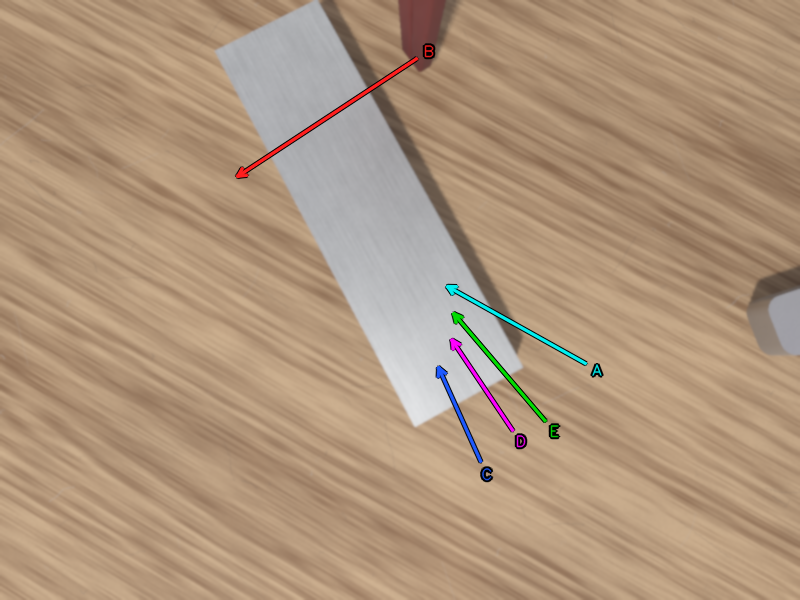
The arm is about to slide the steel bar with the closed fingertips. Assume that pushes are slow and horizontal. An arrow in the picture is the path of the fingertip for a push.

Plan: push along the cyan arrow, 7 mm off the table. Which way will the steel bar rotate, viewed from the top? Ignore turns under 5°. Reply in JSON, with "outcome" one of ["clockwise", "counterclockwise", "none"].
{"outcome": "clockwise"}
